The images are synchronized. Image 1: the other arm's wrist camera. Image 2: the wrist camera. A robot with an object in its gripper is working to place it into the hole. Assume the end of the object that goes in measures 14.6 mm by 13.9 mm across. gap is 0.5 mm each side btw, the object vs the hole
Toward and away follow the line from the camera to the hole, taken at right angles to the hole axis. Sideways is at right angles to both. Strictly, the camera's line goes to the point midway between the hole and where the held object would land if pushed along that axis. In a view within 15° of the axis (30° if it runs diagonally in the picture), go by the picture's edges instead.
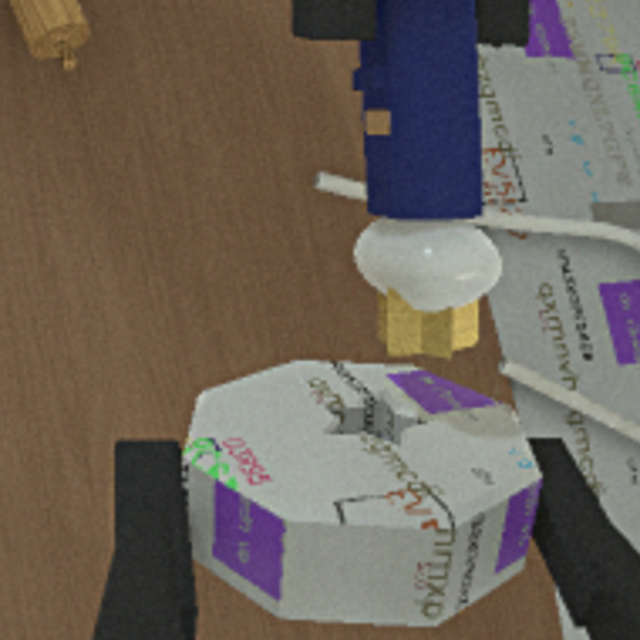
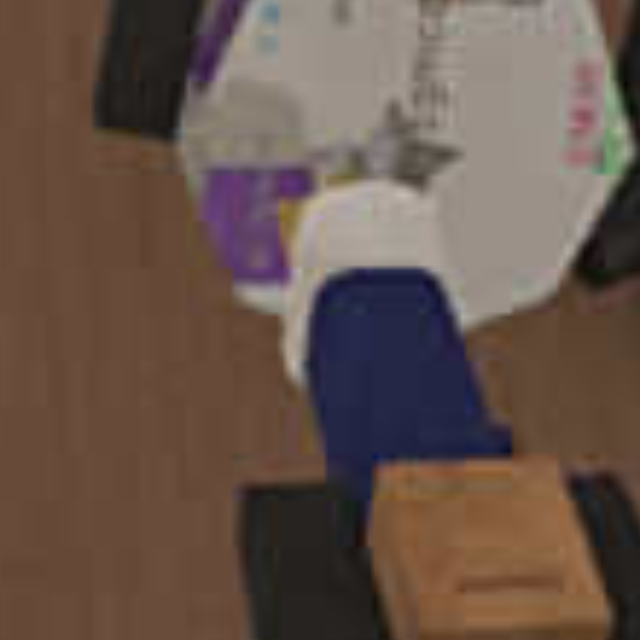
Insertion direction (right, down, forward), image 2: [-0.01, -0.54, 0.84]
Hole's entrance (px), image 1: [373, 416]
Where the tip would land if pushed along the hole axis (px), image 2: [321, 177]
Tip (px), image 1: [425, 347]
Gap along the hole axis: 9.9 mm
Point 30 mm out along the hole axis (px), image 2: [452, 310]
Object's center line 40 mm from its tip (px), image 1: [417, 61]
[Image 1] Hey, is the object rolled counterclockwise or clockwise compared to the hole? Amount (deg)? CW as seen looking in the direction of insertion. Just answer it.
0°
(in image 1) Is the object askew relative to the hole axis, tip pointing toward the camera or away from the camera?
Toward
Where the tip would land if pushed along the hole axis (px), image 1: [419, 410]
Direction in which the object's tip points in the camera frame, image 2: [-0.03, -0.67, 0.74]
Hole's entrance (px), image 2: [388, 175]
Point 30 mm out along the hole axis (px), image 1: [389, 211]
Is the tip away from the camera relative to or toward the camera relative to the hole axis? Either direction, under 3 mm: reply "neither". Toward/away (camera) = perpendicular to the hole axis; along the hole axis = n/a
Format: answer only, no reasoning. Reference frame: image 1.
Away
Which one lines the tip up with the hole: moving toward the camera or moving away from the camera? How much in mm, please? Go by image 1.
Toward, 3.9 mm
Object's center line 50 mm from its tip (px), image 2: [444, 569]
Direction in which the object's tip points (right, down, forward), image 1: [0.08, 0.96, 0.28]
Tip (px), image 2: [338, 218]
